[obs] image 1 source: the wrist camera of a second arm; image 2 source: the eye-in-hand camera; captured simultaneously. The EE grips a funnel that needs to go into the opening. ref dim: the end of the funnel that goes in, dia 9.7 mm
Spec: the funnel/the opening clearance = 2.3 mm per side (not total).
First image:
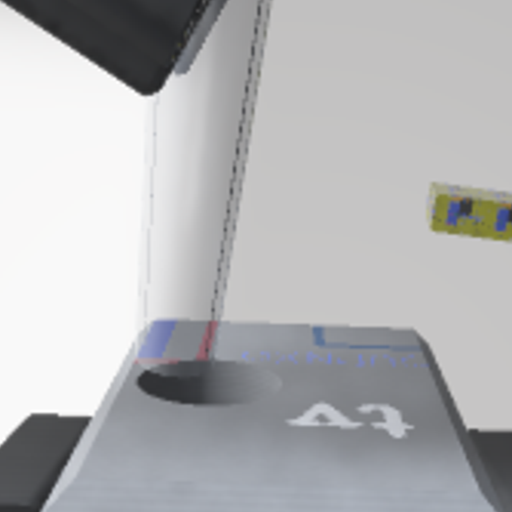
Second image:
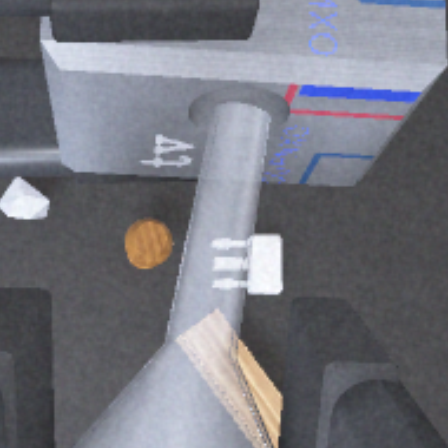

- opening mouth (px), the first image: (209, 381)
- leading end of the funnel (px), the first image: (174, 359)
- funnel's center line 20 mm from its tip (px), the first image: (196, 147)
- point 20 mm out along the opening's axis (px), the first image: (210, 166)
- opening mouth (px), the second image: (238, 113)
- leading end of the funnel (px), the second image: (241, 115)
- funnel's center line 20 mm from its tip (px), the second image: (216, 259)
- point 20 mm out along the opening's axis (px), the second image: (236, 249)
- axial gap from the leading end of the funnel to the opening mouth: 0.0021 m
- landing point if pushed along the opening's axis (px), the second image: (241, 100)
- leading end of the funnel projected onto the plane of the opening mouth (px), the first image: (174, 380)
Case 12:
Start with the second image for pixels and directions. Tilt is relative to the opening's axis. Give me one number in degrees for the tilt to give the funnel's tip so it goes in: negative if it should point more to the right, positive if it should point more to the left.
+9°
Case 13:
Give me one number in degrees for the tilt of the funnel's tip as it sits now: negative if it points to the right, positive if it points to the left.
-9°
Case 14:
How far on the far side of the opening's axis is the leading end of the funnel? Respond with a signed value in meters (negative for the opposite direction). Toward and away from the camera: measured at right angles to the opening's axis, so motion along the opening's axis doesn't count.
-0.0034
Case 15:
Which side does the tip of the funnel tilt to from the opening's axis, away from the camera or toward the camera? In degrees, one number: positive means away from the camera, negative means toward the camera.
-6
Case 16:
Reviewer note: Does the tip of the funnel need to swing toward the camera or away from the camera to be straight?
The tip needs to swing 6° away from the camera.
